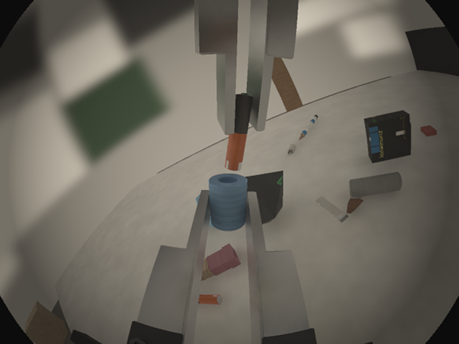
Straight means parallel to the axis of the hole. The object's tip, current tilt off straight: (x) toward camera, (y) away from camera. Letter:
y

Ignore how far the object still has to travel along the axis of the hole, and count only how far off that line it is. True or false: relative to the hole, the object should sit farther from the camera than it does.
False

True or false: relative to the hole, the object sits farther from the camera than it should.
True

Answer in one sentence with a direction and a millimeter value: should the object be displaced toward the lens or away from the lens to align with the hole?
It should be displaced 8.3 mm toward the lens.

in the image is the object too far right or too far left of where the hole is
too far right

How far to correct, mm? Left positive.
3.1 mm

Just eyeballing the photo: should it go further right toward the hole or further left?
It should go further left.

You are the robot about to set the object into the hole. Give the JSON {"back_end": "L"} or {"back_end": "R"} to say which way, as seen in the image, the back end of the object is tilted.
{"back_end": "R"}

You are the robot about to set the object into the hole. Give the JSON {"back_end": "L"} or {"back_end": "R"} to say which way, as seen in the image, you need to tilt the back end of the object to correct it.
{"back_end": "L"}

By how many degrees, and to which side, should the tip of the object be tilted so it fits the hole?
8° to the right
